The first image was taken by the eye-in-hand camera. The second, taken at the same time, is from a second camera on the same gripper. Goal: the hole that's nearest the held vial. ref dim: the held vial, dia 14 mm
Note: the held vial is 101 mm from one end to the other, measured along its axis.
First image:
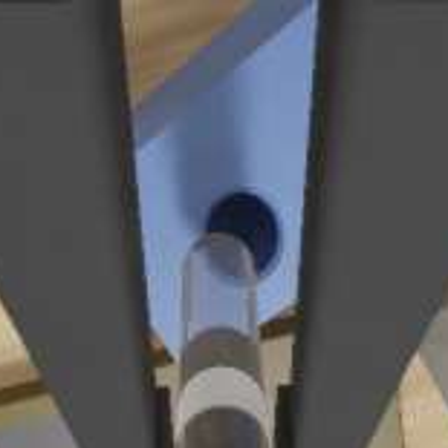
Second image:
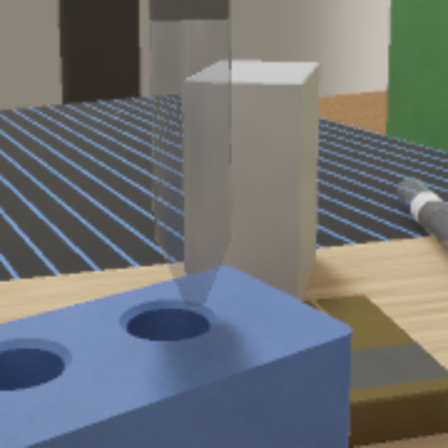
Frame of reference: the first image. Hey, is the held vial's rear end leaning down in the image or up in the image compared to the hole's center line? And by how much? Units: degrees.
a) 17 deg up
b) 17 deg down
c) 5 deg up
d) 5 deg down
d
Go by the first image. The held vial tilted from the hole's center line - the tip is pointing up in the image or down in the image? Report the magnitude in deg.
5 deg up
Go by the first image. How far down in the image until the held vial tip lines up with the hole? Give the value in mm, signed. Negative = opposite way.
-0.7
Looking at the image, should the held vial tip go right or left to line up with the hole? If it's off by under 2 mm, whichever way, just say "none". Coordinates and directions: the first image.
right
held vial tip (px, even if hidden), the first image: (217,246)
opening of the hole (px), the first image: (241,238)
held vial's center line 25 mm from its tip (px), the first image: (219,302)
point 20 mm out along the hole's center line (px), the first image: (244,271)
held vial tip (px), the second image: (194,303)
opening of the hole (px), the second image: (168,319)
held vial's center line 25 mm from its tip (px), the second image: (192,165)
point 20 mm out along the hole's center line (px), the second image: (166,211)
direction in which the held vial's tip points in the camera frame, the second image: [0.02, 0.99, 0.10]
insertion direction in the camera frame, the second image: [0.01, 0.98, 0.19]
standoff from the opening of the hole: 2.6 mm
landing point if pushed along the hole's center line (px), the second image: (195,317)
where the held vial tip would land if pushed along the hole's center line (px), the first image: (217,242)
